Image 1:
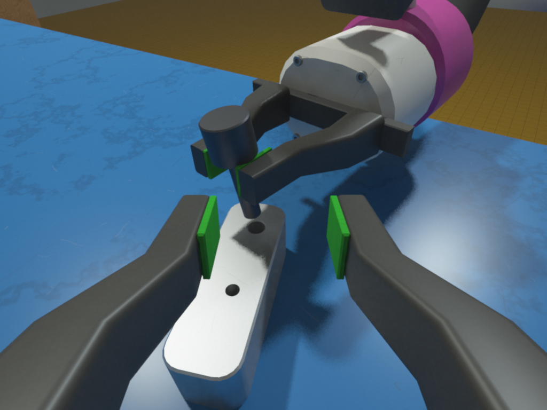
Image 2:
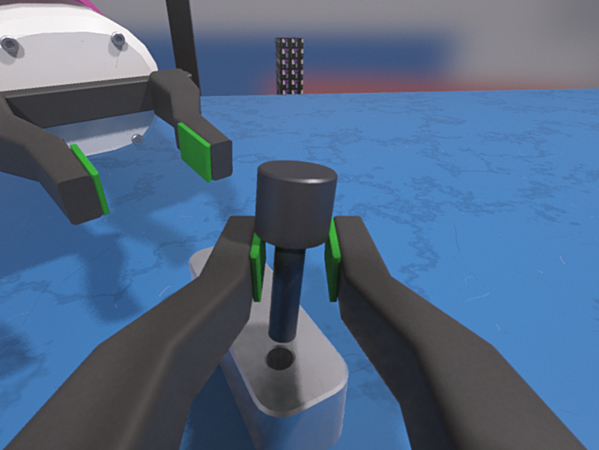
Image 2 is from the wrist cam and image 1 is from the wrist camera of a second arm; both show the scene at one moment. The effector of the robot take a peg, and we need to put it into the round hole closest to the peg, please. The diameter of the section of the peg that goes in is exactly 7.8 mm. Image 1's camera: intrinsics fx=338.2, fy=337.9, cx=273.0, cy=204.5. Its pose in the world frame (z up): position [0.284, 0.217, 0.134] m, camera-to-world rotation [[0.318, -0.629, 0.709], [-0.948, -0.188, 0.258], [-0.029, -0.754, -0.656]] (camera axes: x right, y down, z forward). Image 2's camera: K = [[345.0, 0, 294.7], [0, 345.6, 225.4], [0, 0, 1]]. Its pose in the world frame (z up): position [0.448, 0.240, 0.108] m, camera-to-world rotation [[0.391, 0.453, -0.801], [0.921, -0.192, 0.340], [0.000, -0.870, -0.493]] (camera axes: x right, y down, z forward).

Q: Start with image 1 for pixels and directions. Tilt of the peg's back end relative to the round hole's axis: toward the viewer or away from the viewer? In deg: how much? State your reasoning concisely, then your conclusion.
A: Bottom at (252, 212)
30 mm back along its center line: (235, 156)
If it were straight, that would be at (246, 154)
The difference has a component of 0.4 px toward the viewer
At about 1.43 px/mm, that's 0.4 / 1.43 = 0.3 mm
Its back end leans asin(0.3 / 30) = 1° that way, so its bottom points away from the viewer
So: toward, 1°
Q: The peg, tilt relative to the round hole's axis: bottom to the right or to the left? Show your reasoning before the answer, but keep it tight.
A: Bottom at (252, 212)
30 mm back along its center line: (235, 156)
If it were straight, that would be at (246, 154)
The difference has a component of 11.6 px to the left
At about 2.66 px/mm, that's 11.6 / 2.66 = 4.4 mm
Its back end leans asin(4.4 / 30) = 8° that way, so its bottom points to the right
So: right
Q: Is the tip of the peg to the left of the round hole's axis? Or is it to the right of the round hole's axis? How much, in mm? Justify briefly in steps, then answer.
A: Bottom at (252, 212), round hole at (256, 226)
Gap along the axis ≈ 8.6 mm
Pushed straight in, it lands at (253, 226)
Its miss has a component of 2.5 px to the left
Scale that way ≈ 2.22 px/mm
Offset = 2.5 / 2.22 = 1.1 mm
So: left, 1.1 mm
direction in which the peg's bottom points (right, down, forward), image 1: [0.17, 0.73, 0.66]
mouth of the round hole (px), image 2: (279, 357)
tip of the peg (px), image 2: (282, 333)
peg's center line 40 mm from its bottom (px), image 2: (295, 195)
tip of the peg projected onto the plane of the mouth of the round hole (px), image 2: (282, 354)
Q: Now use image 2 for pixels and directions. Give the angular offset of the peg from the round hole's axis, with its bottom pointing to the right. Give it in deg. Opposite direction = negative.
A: -6
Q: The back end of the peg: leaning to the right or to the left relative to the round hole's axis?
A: right
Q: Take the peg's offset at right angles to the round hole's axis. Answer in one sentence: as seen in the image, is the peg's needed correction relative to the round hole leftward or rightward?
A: Its needed correction is leftward.
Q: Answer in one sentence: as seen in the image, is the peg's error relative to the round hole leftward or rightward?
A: Its error is rightward.
